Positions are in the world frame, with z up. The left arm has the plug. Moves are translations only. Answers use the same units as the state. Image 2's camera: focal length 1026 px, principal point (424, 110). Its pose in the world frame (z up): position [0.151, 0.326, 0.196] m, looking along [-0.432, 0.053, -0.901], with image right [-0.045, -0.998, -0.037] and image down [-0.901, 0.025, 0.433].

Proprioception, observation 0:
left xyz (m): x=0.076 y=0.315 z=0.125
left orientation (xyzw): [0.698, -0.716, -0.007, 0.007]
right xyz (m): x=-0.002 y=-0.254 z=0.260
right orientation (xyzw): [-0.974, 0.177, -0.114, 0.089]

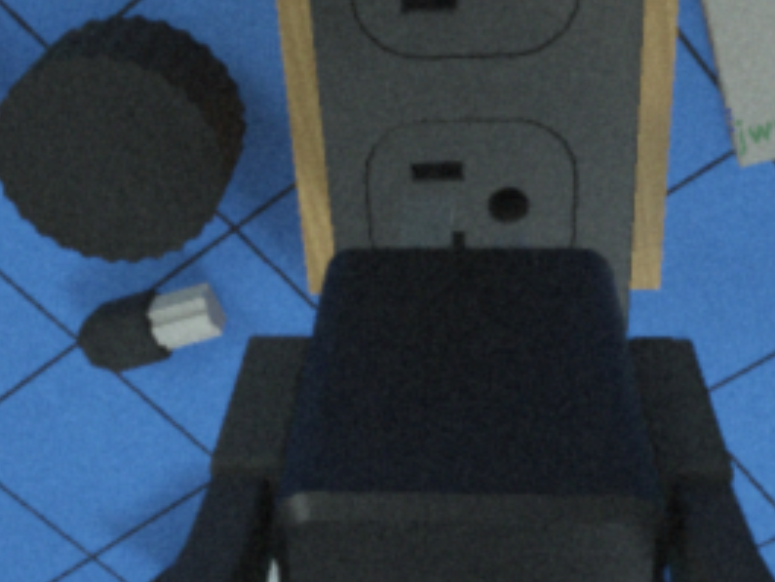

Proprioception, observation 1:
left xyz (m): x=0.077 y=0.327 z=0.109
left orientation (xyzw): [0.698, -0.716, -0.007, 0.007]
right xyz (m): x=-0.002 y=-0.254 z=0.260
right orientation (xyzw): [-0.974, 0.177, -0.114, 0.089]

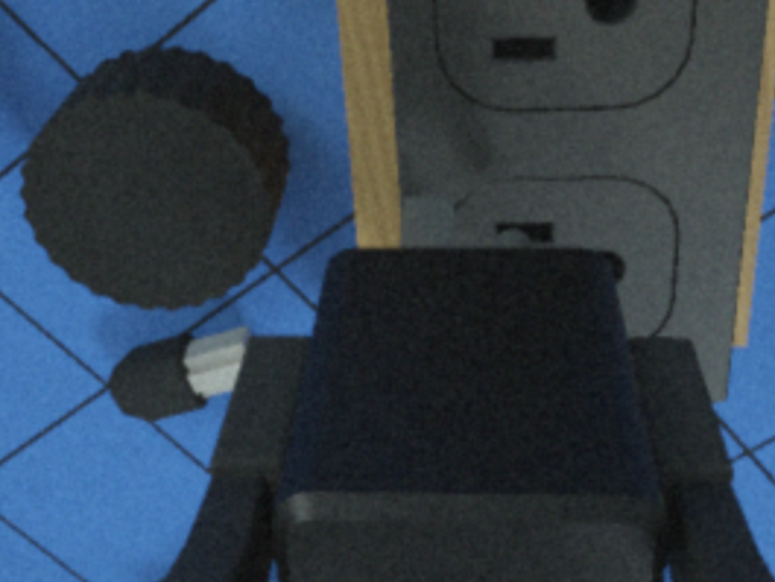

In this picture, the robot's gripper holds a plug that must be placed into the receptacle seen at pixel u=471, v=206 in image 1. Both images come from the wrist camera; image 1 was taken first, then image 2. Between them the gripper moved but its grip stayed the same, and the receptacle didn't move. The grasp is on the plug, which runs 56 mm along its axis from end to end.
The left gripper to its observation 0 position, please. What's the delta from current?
x=-0.001 y=-0.012 z=0.016
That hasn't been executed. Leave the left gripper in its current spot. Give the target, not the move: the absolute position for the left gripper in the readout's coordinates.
x=0.077 y=0.327 z=0.109
